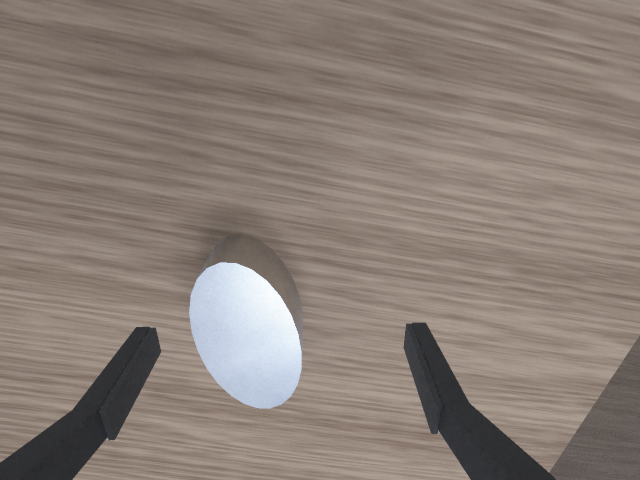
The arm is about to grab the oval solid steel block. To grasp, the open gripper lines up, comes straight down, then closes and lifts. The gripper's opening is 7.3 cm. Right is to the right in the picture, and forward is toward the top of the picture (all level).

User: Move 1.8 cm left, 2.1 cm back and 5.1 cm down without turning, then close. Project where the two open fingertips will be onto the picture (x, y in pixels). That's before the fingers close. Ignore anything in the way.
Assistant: (167, 302) and (333, 300)

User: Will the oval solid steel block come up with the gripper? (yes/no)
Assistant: yes
